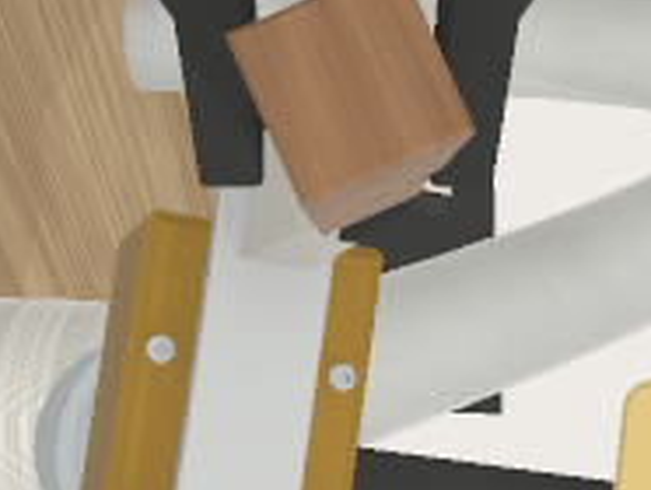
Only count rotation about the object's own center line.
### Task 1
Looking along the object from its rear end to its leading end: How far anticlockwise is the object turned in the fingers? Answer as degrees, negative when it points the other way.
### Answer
24

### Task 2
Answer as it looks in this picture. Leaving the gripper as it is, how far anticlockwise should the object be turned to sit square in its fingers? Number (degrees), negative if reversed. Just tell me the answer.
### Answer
-24

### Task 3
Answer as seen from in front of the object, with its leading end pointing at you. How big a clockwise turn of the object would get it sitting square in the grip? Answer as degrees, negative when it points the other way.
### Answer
-24

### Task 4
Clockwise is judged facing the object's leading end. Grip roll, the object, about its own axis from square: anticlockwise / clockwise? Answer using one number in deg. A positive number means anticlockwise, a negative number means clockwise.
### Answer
-24
